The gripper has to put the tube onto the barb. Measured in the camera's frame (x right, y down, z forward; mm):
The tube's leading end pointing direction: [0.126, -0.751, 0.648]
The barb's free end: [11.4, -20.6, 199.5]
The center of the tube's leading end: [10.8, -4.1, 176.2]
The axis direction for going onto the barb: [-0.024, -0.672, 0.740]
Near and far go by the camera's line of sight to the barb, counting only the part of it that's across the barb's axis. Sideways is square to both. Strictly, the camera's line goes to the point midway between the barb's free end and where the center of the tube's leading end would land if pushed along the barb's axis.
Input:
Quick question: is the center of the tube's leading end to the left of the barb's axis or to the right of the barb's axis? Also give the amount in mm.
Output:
left, 0.9 mm
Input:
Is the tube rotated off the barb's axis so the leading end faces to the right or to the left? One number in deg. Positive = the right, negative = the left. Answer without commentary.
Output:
+9
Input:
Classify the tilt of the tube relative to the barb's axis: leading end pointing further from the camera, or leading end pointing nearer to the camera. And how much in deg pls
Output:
nearer, 6°
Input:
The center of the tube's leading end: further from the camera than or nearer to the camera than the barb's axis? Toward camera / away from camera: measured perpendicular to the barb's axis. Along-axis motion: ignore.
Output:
nearer
